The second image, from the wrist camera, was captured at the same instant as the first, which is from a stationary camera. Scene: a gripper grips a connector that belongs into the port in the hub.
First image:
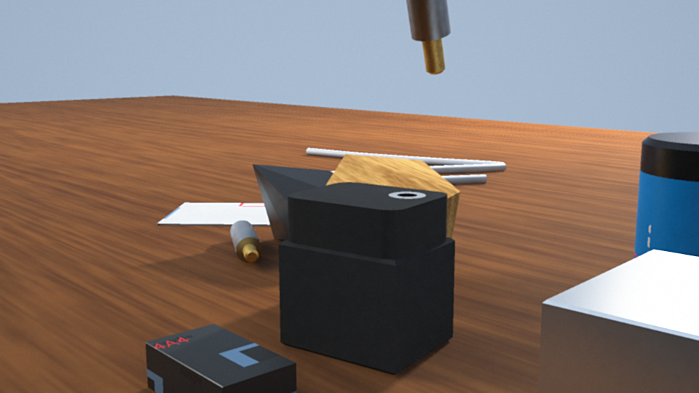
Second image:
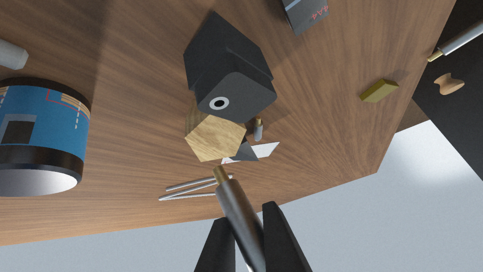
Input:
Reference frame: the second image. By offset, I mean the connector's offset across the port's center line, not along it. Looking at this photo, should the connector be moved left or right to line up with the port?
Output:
It should be moved right.
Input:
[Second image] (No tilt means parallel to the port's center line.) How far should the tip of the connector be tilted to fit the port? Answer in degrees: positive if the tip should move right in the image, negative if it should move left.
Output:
+13°
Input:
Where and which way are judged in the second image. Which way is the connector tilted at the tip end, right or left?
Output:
Left
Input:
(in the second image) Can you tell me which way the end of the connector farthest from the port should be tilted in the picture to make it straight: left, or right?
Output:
Left
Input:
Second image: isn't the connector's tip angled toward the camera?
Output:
no
